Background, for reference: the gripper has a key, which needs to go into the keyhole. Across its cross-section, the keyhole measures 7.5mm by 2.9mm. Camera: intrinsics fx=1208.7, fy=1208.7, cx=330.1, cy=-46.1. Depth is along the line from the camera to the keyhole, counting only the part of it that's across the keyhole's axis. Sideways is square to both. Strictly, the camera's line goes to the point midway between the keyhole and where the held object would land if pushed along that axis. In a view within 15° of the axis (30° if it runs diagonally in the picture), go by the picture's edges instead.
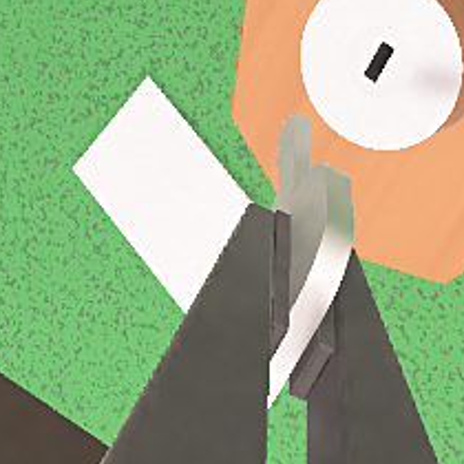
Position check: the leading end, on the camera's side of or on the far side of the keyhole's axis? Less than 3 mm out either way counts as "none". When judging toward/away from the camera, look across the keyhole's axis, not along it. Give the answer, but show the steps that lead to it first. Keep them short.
Leading end at [291, 126], keyhole at [379, 62]
Gap along the axis ≈ 26.5 mm
Pushed straight in, it lands at [360, 100]
Its miss has a component of 30.2 px away from the camera
Scale that way ≈ 5.02 px/mm
Offset = 30.2 / 5.02 = 6.0 mm
So: far side
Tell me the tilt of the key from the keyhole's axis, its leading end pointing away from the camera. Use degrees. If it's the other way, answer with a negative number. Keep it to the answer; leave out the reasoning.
21
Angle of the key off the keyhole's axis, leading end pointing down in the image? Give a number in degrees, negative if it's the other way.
-22
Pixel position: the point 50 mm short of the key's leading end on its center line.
[287, 296]
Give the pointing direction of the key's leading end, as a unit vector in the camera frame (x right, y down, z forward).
[-0.02, -0.27, 0.96]
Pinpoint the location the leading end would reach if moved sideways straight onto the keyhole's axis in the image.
[311, 83]
